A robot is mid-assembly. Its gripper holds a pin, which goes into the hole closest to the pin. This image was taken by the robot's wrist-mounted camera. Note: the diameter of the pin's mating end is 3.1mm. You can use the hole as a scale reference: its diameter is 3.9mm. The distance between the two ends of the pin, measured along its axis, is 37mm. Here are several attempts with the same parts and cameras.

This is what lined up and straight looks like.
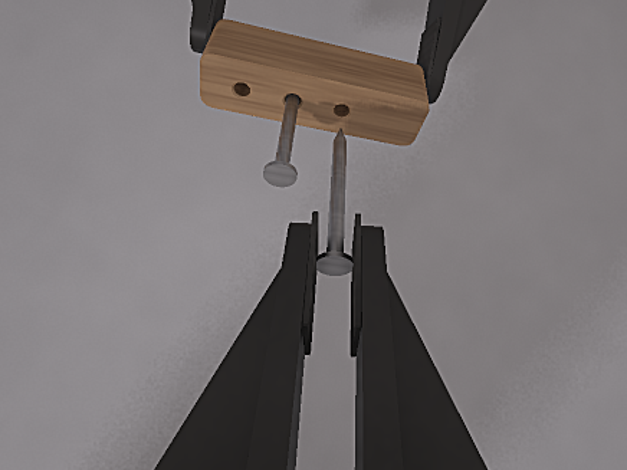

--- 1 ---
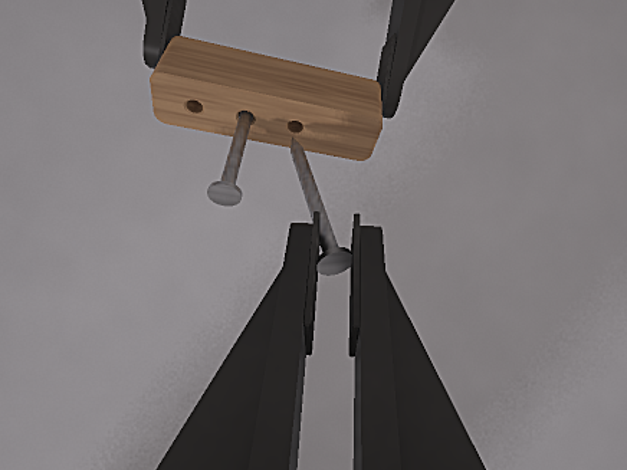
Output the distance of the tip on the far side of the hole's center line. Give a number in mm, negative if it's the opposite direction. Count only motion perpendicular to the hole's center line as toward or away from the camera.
-1.3
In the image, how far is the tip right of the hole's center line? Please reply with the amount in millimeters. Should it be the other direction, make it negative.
-0.2
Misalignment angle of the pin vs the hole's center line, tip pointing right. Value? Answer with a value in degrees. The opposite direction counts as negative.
-17
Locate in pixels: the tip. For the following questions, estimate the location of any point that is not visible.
(292, 137)

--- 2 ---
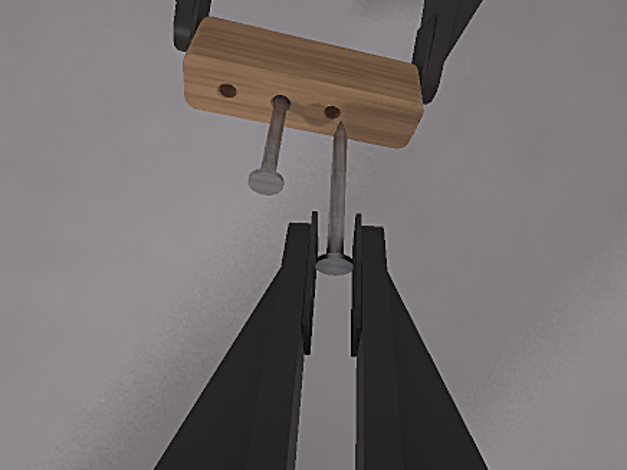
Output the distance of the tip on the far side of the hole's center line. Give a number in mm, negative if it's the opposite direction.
0.0
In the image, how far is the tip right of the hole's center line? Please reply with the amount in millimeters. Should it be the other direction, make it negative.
2.2
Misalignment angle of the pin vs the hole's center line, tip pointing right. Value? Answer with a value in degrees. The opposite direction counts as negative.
0
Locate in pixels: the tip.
(341, 121)

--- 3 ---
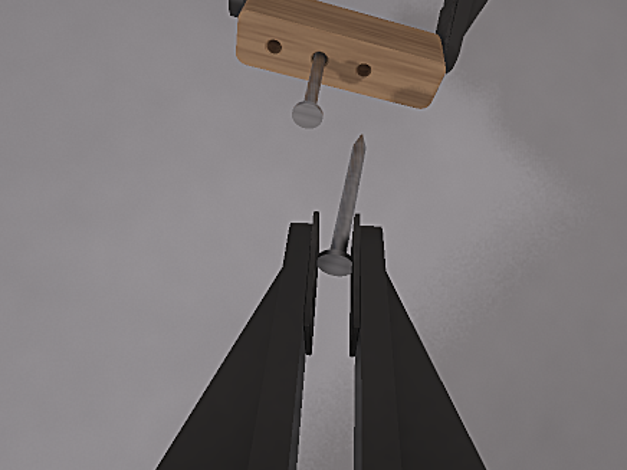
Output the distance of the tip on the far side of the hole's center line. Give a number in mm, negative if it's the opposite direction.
4.0
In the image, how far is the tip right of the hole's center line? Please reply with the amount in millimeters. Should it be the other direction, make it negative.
0.6
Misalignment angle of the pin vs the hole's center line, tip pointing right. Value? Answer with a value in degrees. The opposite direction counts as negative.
5
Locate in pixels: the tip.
(361, 134)

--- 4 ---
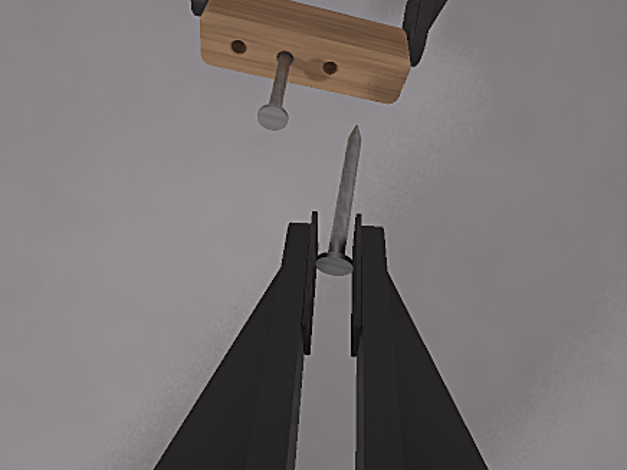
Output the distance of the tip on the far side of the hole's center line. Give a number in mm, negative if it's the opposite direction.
0.1
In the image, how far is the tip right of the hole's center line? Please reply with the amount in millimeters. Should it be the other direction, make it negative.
7.3
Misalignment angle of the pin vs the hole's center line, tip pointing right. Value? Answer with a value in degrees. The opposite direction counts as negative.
6
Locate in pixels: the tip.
(357, 125)

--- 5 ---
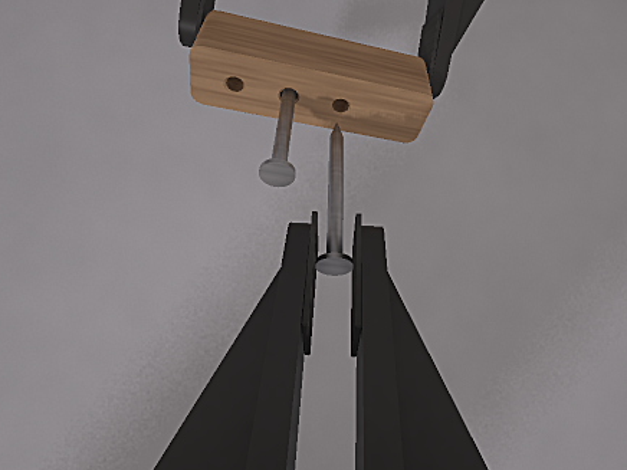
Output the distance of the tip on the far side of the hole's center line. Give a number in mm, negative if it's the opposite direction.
2.7
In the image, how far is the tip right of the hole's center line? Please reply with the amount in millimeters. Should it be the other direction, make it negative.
-0.8
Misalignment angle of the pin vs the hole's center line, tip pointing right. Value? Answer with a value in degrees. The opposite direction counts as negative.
0
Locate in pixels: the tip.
(336, 123)

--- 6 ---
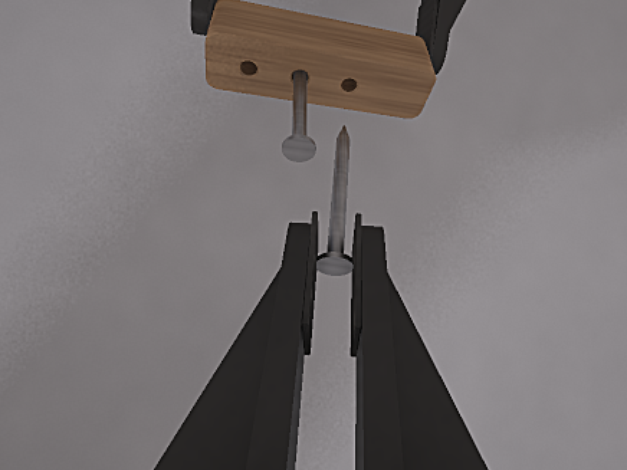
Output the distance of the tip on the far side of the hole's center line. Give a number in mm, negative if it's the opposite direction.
3.0
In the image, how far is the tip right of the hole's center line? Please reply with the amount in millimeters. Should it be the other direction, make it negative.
-2.1
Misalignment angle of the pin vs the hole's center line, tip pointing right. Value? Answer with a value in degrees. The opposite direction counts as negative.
6
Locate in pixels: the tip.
(344, 126)

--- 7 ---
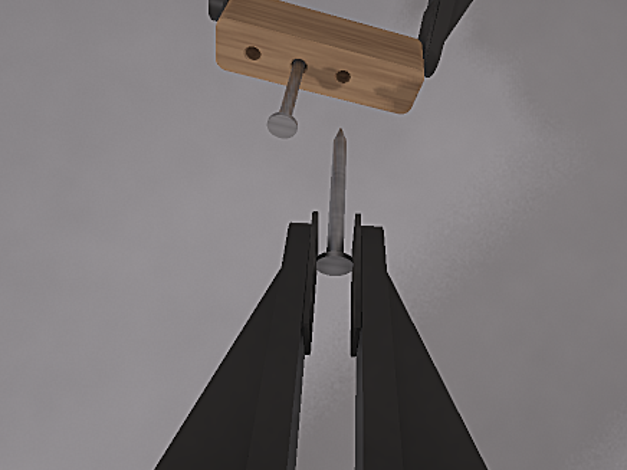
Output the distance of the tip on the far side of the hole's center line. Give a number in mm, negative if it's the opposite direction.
0.1
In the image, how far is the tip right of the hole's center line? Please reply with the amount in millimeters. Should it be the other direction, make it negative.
1.1
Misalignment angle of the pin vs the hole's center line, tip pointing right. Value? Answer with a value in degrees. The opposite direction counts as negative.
-3
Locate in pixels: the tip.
(340, 128)
